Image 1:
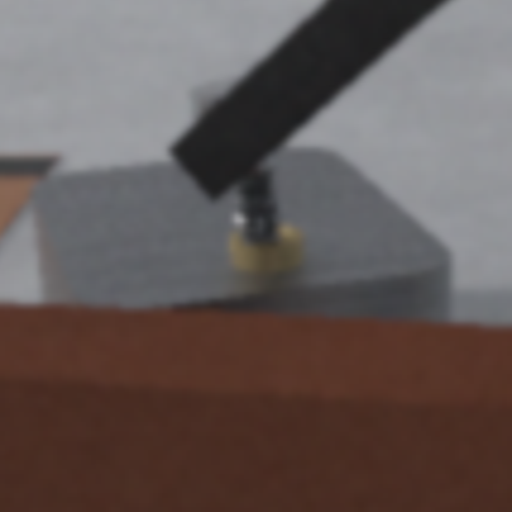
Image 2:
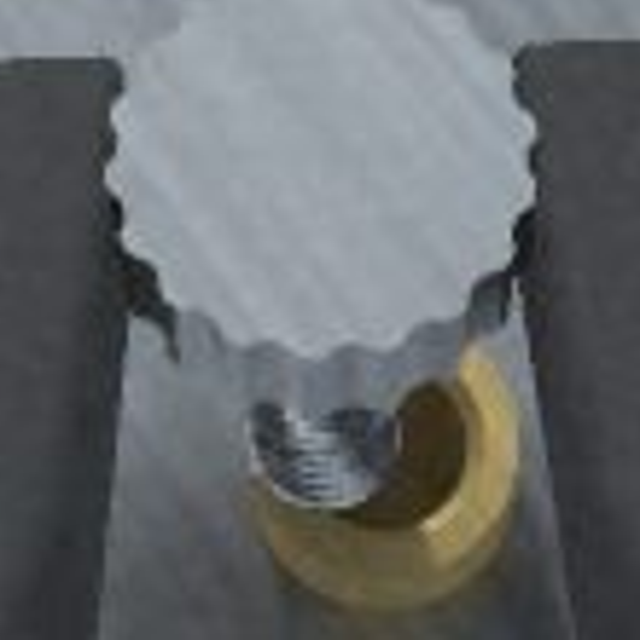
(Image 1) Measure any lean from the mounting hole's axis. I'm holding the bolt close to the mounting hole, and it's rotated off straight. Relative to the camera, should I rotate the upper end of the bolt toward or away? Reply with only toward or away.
toward

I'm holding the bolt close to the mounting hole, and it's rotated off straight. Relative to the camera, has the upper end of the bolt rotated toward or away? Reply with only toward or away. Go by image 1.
away

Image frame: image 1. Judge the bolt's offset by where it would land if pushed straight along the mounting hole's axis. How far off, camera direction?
2 mm too close to the camera.

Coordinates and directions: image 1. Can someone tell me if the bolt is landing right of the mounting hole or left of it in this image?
It's landing left of it.

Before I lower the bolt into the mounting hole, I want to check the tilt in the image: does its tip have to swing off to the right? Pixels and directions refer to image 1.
No

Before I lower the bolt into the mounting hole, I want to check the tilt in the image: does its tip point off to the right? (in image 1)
Yes

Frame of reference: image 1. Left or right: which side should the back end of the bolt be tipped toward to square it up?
Right
